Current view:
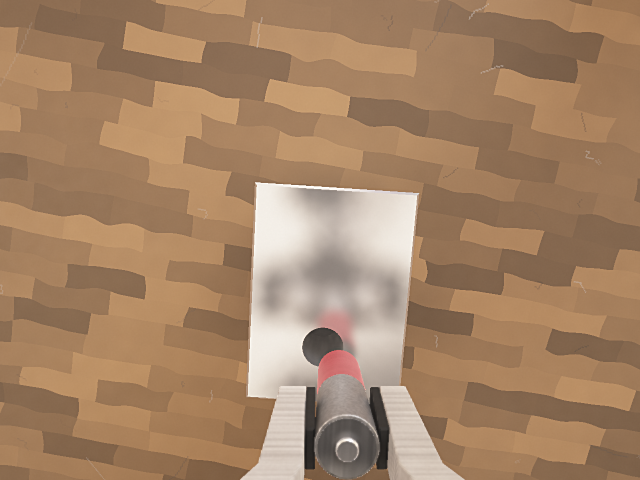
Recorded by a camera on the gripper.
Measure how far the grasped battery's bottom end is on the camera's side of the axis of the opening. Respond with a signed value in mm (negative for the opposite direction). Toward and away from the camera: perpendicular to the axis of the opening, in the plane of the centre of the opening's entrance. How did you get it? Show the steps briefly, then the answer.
Leading end at [338, 370], opening at [322, 347]
Gap along the axis ≈ 6.2 mm
Pushed straight in, it lands at [338, 362]
Its miss has a component of 15.7 px away from the camera
Scale that way ≈ 2.64 px/mm
Offset = 15.7 / 2.64 = 5.9 mm
=> -5.9
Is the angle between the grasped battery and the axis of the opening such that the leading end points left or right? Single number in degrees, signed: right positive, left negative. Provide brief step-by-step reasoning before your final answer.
Leading end at [338, 370]
50 mm back along its center line: [347, 448]
If it were straight, that would be at [349, 476]
The difference has a component of 0.5 px left
At about 4.59 px/mm, that's 0.5 / 4.59 = 0.1 mm
Its back end leans asin(0.1 / 50) = 0° that way
=> 0
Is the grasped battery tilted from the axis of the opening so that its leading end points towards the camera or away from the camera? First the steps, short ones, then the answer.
If it were straight, the grasped battery would be seen about 26° from end-on
It's seen about 19° from end-on
Its back end leans 26 - 19 = 7° towards the camera, so its leading end points away from the camera
=> Away
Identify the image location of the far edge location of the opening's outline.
[323, 367]
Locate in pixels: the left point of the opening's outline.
[302, 348]
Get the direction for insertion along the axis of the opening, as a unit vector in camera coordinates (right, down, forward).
[0.00, -0.13, 0.99]
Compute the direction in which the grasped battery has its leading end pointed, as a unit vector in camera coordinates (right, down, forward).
[0.01, 0.00, 1.00]
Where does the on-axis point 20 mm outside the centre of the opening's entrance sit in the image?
[323, 373]
